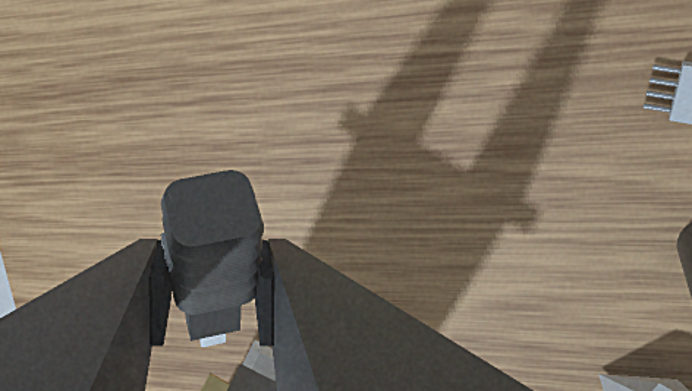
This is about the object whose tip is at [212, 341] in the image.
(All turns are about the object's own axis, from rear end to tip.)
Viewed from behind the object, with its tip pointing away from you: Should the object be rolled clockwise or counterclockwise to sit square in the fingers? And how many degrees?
clockwise, 13°
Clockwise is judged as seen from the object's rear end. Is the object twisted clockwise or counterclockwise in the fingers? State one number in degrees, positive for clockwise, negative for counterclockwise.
-13
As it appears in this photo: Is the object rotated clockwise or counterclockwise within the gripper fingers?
counterclockwise
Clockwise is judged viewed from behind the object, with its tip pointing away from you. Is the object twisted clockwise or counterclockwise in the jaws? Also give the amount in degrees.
counterclockwise, 13°
